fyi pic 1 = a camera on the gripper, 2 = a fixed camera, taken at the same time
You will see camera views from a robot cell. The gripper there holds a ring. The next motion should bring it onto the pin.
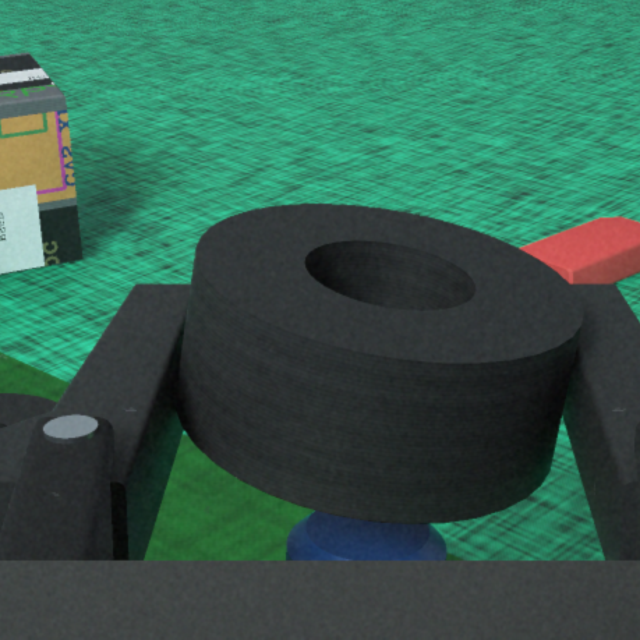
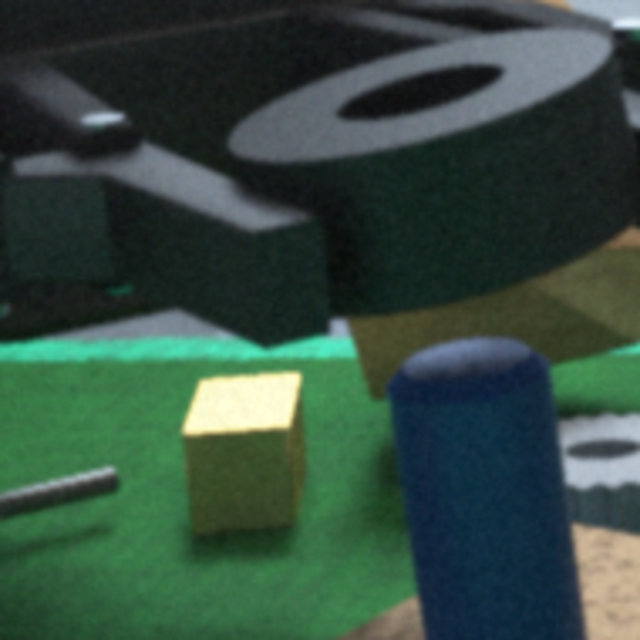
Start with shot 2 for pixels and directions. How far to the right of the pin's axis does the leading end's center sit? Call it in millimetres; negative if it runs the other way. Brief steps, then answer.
Leading end at (460, 244), pin at (466, 359)
Gap along the axis ≈ 12.4 mm
Pushed straight on, it lands at (476, 357)
Its miss has a component of 10.9 px right
Scale that way ≈ 9.56 px/mm
Offset = 10.9 / 9.56 = 1.1 mm
=> 1.1
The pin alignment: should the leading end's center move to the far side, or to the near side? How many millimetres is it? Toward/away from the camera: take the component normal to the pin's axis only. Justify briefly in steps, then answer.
Shot 2: leading end at (460, 244), pin at (466, 359)
Shot 1: leading end at (364, 419), pin at (367, 528)
Let g be the gap along the axis, d the offset away from shot 2's camera, and s the offset to the right in shot 2
s ≈ 1.1 mm
In shot 2 it looks 11.8 mm out along the axis: 0.96 g + 0.3 d = 11.8
In shot 1 it looks 11.1 mm out along the axis: 0.87 g - 0.45 d + 0.2 s = 11.1
Solving: g = 12.4 mm, d = -0.3 mm
=> Far side, 0.3 mm
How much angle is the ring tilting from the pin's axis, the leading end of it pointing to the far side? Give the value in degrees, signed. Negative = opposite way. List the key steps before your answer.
Leading end at (460, 244)
10 mm back along its center line: (436, 154)
If it were straight, that would be at (447, 151)
The difference has a component of 0.4 px to the near side
At about 2.22 px/mm, that's 0.4 / 2.22 = 0.2 mm
Its back end leans asin(0.2 / 10) = 1° that way, so its leading end points to the far side
=> 1
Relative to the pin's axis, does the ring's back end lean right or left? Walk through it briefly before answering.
Leading end at (460, 244)
10 mm back along its center line: (436, 154)
If it were straight, that would be at (447, 151)
The difference has a component of 10.7 px left
At about 9.7 px/mm, that's 10.7 / 9.7 = 1.1 mm
Its back end leans asin(1.1 / 10) = 6° that way, so its leading end points right
=> Left
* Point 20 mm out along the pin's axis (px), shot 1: (377, 356)
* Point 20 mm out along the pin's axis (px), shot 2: (439, 175)
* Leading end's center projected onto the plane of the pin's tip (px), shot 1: (358, 525)
